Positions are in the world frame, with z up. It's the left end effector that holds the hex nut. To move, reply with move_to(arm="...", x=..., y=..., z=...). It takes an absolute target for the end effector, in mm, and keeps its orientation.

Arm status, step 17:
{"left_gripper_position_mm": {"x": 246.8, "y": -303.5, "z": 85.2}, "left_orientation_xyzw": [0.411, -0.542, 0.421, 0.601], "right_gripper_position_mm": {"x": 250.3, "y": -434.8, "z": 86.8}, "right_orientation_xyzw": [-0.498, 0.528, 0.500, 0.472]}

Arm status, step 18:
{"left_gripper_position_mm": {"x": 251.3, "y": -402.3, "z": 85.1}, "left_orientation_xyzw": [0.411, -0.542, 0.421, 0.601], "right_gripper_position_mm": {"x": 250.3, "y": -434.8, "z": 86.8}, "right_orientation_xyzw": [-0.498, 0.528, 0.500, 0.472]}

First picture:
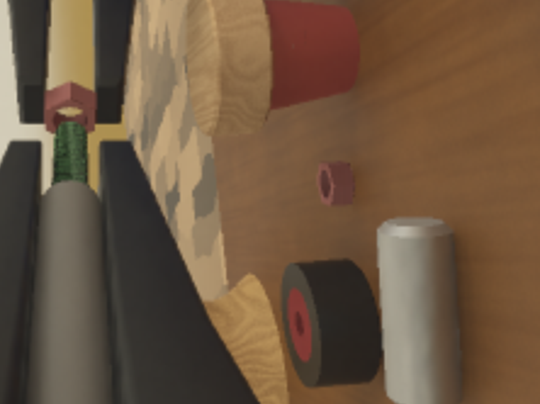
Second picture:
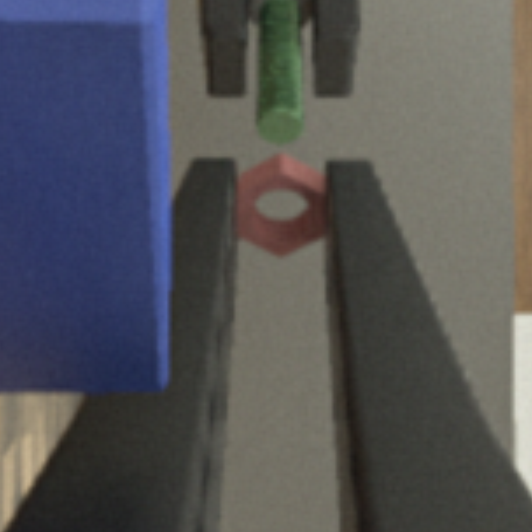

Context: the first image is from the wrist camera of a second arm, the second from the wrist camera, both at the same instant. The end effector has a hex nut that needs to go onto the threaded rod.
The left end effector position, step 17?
{"x": 246.8, "y": -303.5, "z": 85.2}

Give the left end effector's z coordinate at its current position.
85.1

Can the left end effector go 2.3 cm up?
move_to(arm="left", x=251.3, y=-402.3, z=108.1)
